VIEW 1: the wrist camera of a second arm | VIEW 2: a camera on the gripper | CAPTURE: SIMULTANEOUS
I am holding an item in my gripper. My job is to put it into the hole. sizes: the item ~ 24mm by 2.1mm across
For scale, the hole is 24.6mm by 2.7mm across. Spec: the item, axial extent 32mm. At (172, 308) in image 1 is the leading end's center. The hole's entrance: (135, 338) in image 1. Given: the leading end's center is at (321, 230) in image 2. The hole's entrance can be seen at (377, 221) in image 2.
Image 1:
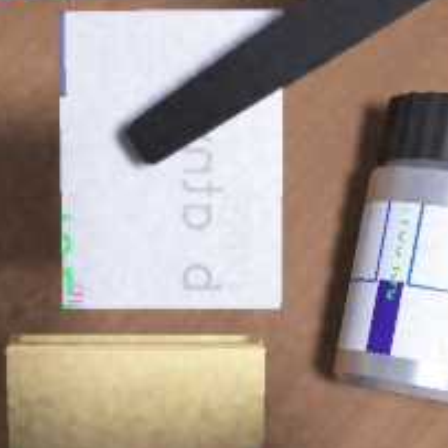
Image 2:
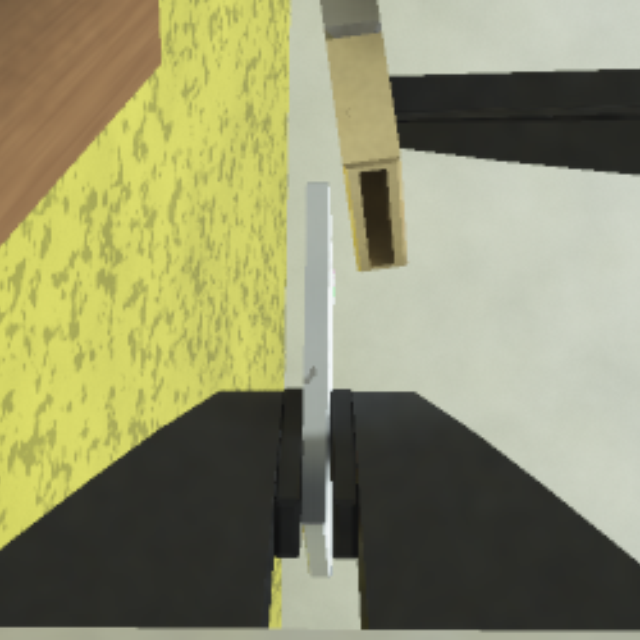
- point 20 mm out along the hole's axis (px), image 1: (135, 152)
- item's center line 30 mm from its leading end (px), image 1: (171, 30)
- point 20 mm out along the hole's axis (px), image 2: (404, 409)
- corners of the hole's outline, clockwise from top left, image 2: (358, 172), (386, 168), (394, 263), (370, 267)
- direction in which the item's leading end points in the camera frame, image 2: [0.00, -0.93, 0.37]
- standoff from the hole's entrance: 2 mm
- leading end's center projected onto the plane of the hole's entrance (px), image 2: (318, 213)
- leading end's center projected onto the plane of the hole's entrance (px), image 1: (171, 324)

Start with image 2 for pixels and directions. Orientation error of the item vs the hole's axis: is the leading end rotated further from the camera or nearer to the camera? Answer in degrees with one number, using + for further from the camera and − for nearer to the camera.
0

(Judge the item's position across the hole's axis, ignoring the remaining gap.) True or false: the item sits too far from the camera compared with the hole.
False

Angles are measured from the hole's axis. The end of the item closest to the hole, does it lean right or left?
It leans right.

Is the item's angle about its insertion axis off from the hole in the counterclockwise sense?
No.

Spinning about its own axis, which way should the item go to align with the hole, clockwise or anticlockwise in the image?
It should go anticlockwise.

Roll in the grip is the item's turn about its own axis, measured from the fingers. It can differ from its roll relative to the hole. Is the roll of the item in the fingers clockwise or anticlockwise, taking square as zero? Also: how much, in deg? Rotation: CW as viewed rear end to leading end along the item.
anticlockwise, 2 degrees

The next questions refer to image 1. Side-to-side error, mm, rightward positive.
4 mm

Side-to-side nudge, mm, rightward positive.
-4 mm
